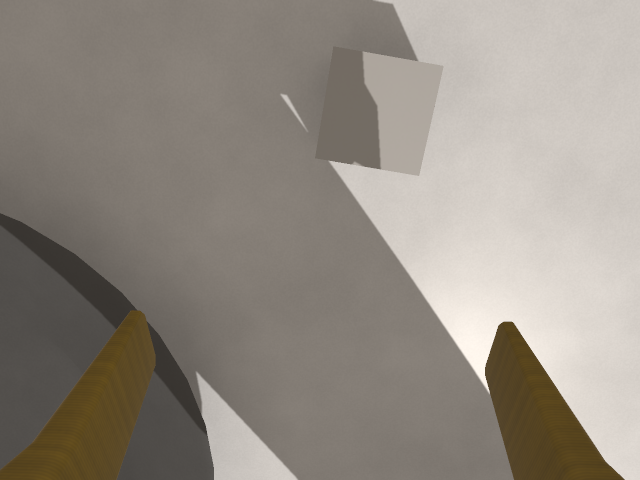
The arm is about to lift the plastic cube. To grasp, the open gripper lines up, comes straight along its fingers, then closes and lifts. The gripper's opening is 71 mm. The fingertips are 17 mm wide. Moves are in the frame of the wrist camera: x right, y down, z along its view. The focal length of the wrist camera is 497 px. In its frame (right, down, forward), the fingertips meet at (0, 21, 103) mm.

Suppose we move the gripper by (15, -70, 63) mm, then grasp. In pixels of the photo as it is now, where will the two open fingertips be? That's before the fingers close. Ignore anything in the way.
(259, 91) and (471, 97)

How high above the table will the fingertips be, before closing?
9 mm

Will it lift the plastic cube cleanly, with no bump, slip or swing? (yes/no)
yes

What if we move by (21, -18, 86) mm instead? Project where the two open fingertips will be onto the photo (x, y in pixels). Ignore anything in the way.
(281, 245) and (468, 251)

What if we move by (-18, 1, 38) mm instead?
(133, 312) and (383, 319)
